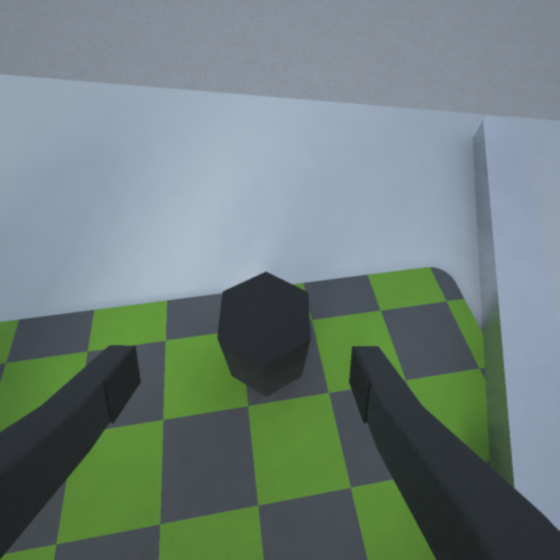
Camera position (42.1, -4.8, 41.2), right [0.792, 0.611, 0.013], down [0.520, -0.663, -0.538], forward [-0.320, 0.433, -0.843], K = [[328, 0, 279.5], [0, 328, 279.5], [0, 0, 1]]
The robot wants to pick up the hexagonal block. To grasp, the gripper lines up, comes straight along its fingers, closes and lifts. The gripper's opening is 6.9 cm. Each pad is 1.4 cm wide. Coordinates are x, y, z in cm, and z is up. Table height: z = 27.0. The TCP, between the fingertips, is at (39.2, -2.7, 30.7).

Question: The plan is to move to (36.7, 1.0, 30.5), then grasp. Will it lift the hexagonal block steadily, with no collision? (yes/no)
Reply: no

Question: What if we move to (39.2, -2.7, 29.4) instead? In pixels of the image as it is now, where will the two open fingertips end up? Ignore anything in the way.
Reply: (151, 375) and (343, 376)

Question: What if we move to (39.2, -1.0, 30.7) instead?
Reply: (176, 327) and (374, 327)

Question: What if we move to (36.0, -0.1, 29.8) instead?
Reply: (146, 275) and (312, 276)

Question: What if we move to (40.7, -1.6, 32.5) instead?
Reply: (183, 347) and (429, 347)
